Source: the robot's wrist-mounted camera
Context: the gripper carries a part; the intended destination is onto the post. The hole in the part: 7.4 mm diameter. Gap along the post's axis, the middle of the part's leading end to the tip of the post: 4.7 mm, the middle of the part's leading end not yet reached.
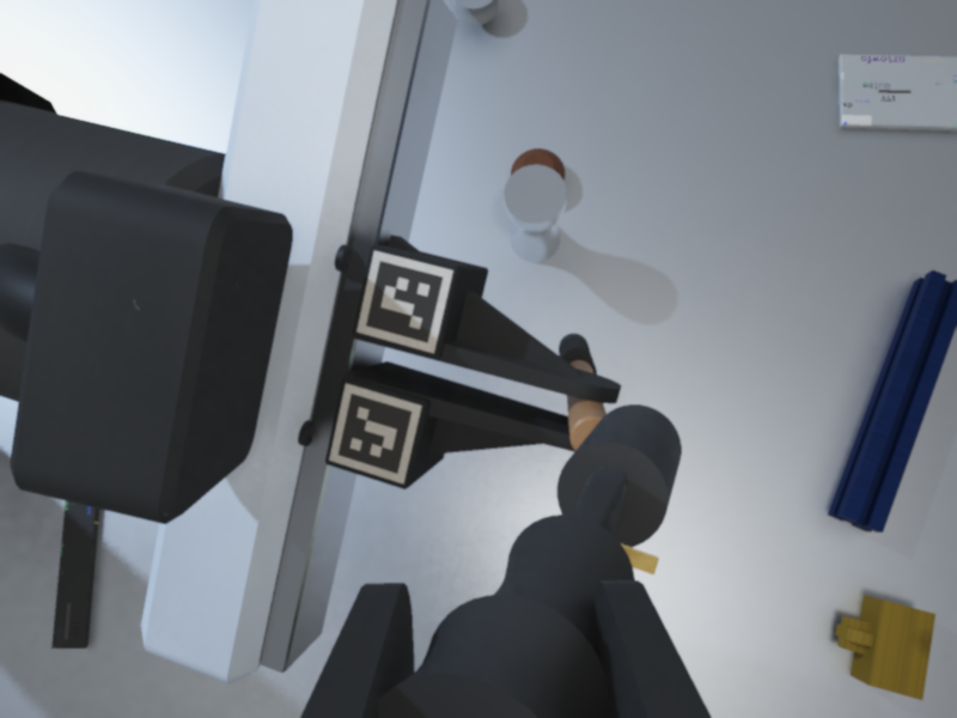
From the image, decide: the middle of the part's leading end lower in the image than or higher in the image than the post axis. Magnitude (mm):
0 mm

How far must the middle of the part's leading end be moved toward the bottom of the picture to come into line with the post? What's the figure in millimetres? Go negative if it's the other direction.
0

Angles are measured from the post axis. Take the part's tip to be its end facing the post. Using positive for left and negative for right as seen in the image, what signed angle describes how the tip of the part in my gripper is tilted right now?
-13°

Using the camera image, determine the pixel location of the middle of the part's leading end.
(636, 447)

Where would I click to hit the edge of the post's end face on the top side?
(592, 419)

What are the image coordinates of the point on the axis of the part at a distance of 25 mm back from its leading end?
(610, 496)

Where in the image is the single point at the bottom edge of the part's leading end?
(634, 490)

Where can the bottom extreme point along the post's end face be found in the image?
(591, 456)

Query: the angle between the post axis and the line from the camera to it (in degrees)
14

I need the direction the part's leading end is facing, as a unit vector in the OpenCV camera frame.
[0.32, -0.13, 0.94]

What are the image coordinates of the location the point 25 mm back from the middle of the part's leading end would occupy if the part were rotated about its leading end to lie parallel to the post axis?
(658, 500)

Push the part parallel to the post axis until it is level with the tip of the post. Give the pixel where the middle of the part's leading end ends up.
(633, 439)

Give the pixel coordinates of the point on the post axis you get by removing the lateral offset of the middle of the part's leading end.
(593, 445)
